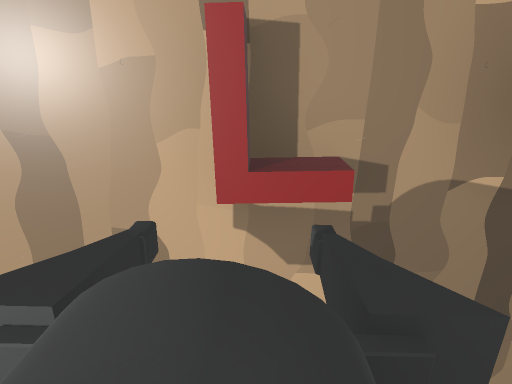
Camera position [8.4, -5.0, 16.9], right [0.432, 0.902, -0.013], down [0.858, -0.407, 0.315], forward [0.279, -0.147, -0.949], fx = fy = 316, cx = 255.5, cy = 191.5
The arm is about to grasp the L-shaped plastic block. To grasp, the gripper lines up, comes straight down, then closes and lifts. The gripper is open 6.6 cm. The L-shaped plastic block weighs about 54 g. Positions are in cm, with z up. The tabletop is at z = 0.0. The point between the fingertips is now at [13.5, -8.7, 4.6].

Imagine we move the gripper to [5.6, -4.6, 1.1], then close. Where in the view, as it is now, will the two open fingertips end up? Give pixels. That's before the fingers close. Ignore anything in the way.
[167, 24] and [314, 26]

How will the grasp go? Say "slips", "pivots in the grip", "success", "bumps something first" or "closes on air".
success
